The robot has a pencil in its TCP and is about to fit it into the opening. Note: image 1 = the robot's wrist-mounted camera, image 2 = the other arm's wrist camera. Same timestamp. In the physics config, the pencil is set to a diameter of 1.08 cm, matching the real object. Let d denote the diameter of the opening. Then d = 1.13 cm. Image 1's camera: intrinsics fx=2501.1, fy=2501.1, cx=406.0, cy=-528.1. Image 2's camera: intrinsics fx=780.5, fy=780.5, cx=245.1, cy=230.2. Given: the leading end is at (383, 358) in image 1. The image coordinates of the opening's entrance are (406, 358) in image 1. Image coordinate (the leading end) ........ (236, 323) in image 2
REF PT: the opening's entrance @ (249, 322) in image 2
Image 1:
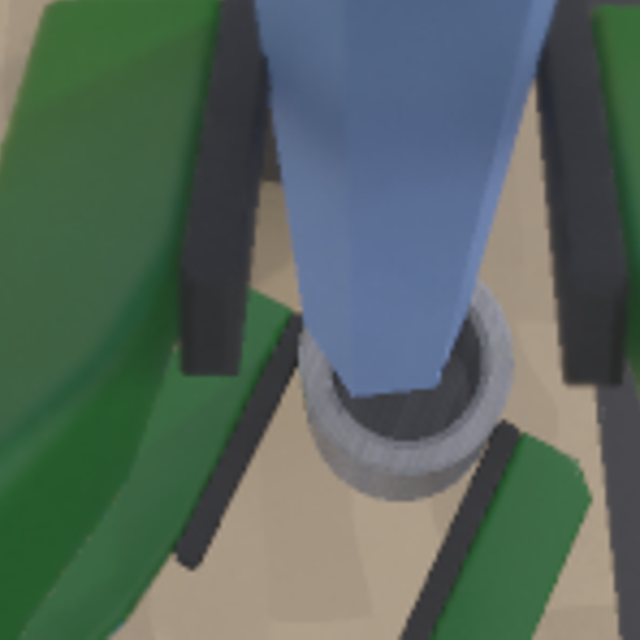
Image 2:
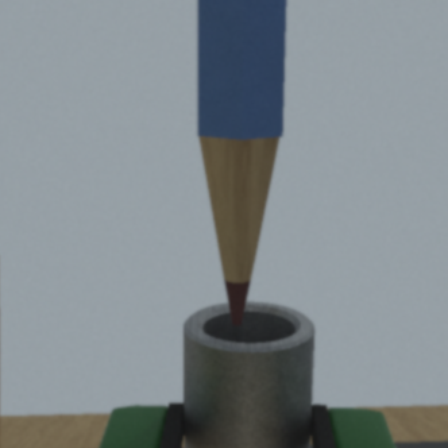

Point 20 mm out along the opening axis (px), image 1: (411, 322)
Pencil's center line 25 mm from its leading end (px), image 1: (387, 312)
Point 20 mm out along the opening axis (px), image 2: (251, 159)
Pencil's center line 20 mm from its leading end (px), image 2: (239, 159)
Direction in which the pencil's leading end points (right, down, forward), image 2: [-0.01, 0.97, 0.25]
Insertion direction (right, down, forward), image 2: [-0.01, 0.97, 0.25]
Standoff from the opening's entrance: 0 mm
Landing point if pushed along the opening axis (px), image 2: (236, 325)
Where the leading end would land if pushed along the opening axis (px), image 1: (383, 359)
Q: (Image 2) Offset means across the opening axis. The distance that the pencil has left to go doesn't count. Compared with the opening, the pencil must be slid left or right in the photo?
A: Right
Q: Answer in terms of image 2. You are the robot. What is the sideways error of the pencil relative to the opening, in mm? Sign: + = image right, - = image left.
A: -1 mm
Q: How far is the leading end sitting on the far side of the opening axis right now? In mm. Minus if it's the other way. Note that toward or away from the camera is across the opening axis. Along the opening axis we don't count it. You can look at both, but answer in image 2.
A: -1
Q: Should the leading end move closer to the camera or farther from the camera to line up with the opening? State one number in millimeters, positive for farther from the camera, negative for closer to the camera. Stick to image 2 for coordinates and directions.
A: 1
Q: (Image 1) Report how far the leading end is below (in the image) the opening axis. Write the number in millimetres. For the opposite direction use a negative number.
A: 0
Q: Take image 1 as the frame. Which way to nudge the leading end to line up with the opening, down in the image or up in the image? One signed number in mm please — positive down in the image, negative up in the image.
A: 0
